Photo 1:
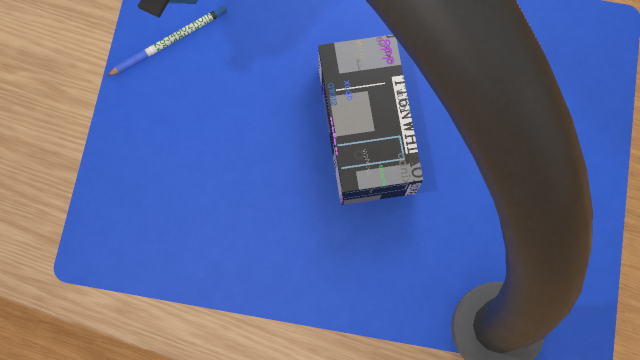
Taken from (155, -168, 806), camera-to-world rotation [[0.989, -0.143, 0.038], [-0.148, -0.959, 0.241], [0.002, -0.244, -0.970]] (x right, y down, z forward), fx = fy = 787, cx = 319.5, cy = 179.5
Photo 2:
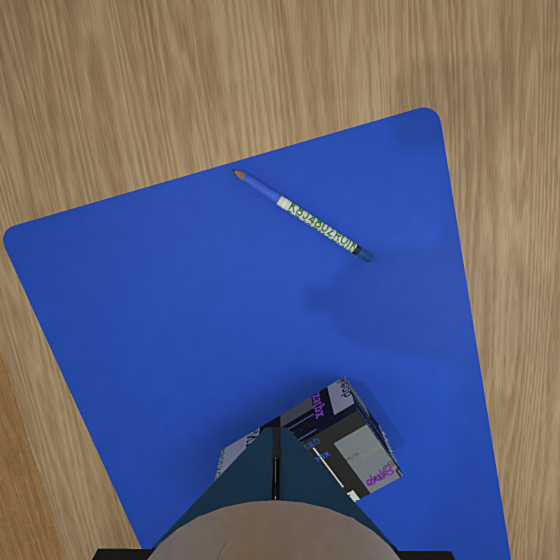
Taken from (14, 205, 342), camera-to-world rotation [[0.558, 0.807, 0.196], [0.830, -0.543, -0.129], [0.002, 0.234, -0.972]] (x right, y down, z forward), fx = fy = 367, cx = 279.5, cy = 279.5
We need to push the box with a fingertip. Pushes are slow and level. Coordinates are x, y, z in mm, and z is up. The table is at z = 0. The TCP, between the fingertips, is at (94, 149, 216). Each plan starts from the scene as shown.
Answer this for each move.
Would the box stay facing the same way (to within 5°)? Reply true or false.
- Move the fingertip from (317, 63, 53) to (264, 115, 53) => false
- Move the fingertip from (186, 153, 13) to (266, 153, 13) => false
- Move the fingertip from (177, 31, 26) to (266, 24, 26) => false
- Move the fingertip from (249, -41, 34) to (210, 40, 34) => false
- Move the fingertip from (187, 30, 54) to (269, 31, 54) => false
